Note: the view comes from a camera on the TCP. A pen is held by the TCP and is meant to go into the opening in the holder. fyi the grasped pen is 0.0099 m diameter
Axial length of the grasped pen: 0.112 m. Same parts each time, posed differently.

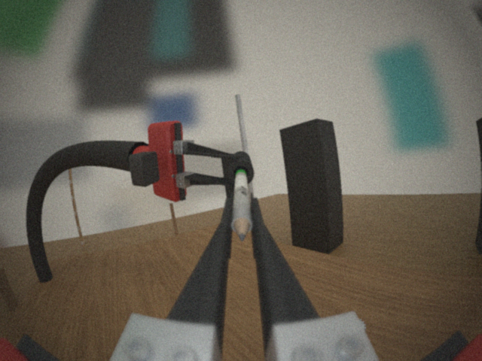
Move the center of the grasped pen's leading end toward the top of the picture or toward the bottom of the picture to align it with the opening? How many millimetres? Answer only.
down, 2 mm
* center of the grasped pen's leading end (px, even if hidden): (241, 174)
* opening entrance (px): (241, 173)

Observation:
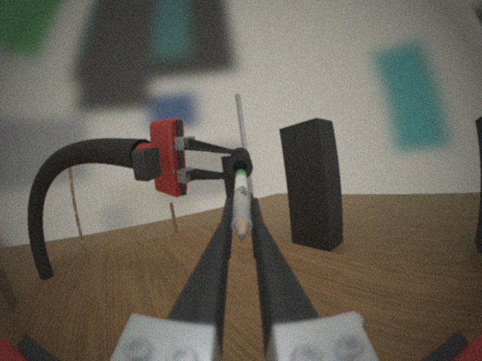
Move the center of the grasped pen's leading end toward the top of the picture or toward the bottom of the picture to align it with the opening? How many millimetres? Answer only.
up, 2 mm
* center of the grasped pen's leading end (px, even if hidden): (241, 174)
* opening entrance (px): (240, 167)

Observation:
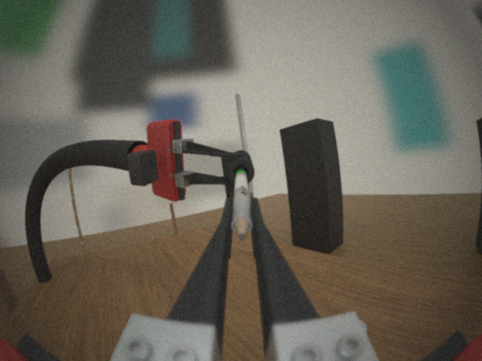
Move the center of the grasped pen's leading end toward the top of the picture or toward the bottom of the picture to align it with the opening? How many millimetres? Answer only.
0 mm
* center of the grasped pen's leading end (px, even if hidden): (241, 174)
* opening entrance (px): (241, 172)

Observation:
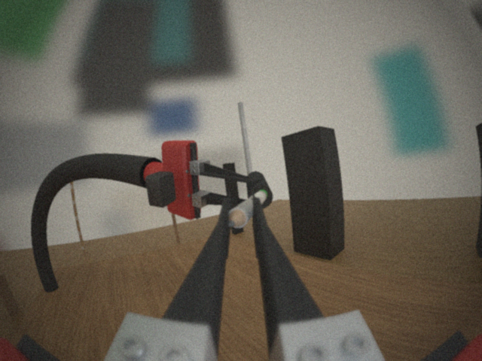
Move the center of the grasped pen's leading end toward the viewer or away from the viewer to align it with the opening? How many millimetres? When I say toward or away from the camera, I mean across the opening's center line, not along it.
away, 8 mm
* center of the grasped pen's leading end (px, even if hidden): (262, 194)
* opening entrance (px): (260, 197)

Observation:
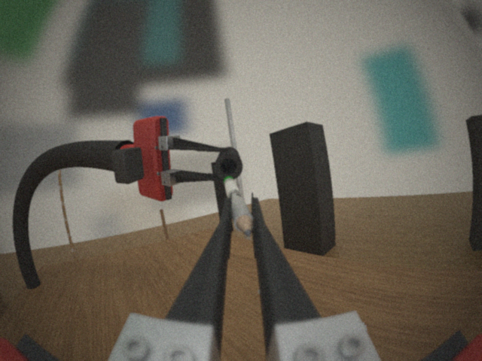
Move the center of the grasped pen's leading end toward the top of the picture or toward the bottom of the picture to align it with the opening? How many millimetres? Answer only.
up, 14 mm
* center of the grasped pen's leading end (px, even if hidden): (228, 181)
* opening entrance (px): (228, 166)

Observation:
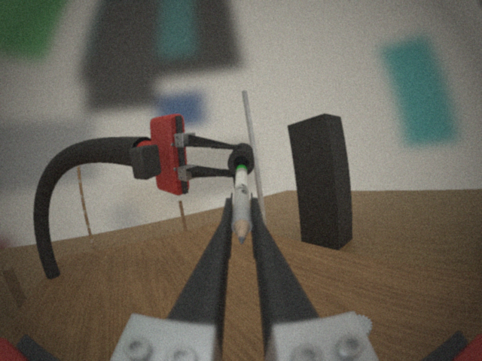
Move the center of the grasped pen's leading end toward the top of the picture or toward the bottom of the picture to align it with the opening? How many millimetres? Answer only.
up, 4 mm
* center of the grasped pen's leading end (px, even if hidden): (241, 169)
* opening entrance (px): (240, 163)

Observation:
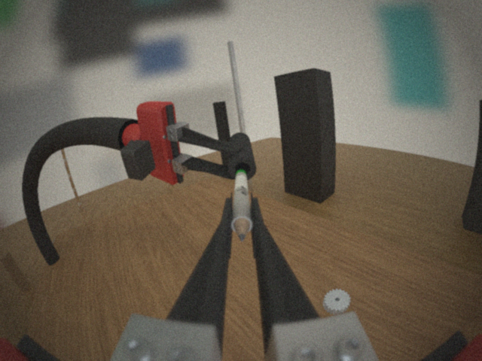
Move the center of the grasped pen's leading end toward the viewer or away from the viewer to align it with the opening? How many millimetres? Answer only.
toward, 2 mm
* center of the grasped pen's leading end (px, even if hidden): (241, 174)
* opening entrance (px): (242, 169)

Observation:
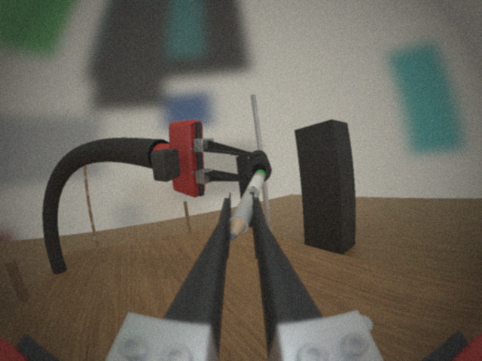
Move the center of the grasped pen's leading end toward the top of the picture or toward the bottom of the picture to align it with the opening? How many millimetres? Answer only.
down, 2 mm
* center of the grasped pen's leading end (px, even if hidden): (260, 174)
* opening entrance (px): (259, 170)
